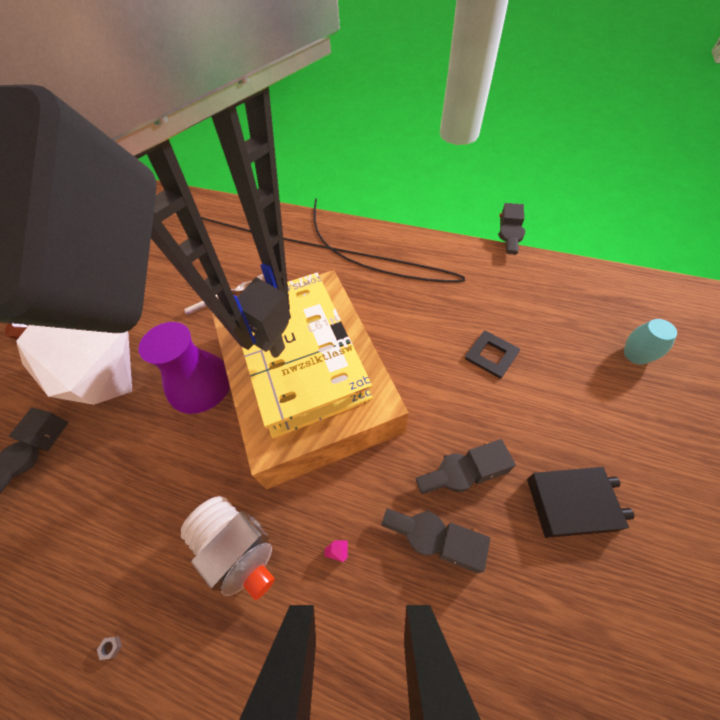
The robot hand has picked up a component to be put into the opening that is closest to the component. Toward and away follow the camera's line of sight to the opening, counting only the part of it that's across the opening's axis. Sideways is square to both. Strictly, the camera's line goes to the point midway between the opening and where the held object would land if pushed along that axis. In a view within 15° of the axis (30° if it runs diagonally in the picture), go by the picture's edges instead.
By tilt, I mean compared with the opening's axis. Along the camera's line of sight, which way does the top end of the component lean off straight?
Toward the camera
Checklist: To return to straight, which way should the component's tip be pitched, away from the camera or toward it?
The tip should be pitched 11° toward the camera.
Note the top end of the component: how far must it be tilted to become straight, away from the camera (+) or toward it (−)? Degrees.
11°
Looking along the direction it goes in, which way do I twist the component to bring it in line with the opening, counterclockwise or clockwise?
Twist it 36° clockwise.
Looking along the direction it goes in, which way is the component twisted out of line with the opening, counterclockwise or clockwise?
It's twisted 36° counterclockwise out of line.
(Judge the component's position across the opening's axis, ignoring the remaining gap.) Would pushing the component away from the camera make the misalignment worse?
Yes
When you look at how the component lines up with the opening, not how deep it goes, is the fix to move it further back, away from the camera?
No
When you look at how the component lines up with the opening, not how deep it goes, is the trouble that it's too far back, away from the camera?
Yes
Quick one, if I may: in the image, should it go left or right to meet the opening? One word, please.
left
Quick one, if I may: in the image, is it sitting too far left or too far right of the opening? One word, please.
right
